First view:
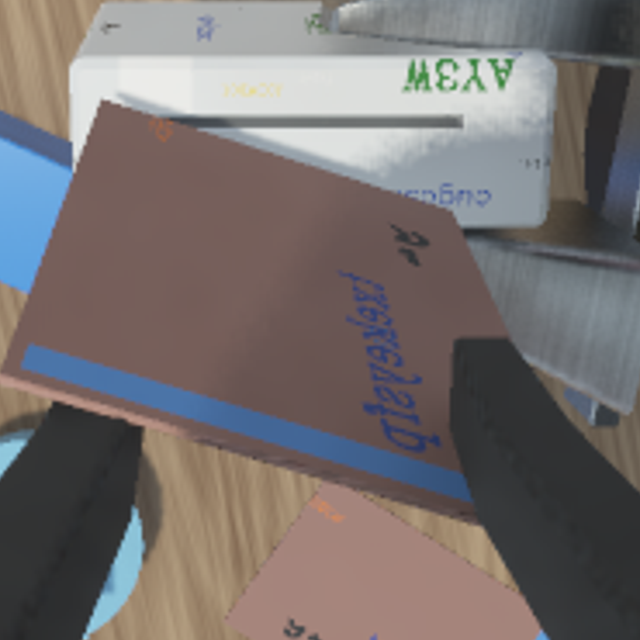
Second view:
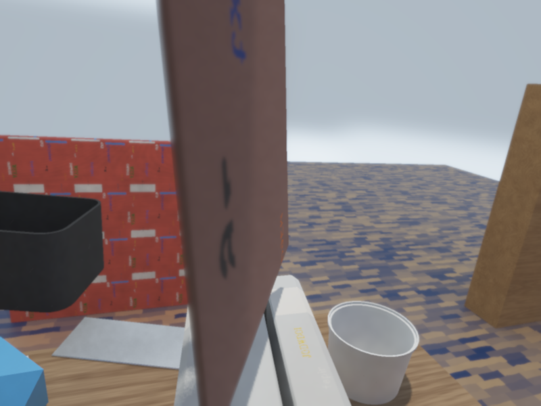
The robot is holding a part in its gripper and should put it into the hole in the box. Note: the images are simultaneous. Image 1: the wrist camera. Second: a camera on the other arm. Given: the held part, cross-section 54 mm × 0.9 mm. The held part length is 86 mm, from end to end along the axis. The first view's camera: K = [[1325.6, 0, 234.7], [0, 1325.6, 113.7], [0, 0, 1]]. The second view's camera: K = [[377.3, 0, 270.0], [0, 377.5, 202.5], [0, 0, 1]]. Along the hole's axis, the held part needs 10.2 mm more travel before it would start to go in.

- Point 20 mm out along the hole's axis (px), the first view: (286, 163)
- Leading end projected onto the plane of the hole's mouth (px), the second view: (265, 359)

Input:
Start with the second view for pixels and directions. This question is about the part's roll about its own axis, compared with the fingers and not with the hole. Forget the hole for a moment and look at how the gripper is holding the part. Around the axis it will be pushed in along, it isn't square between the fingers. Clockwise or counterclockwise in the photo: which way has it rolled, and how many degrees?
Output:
clockwise, 18 degrees

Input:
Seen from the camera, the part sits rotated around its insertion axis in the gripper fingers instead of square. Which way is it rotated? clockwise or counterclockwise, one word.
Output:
clockwise
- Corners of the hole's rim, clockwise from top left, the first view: (105, 117), (458, 117), (457, 128), (106, 128)
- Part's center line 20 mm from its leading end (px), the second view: (258, 194)
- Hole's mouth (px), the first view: (282, 122)
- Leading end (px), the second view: (263, 308)
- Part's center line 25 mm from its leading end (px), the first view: (283, 217)
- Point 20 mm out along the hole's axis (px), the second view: (275, 256)

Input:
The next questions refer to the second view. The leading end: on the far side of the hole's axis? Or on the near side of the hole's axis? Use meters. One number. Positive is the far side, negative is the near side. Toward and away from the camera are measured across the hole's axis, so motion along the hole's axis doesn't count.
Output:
0.0007

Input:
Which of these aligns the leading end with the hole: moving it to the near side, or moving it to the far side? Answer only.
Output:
Near side
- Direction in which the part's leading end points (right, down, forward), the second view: [0.03, 0.96, 0.29]

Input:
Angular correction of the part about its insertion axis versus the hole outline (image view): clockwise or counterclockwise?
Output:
counterclockwise

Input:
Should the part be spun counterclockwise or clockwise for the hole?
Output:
Counterclockwise
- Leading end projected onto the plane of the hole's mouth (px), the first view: (275, 137)

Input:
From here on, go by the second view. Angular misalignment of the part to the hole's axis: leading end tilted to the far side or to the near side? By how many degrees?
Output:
0°
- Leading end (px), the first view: (277, 157)
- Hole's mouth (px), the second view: (278, 361)

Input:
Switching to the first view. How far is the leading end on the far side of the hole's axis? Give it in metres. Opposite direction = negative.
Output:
0.0022

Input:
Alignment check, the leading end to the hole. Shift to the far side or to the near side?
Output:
Near side
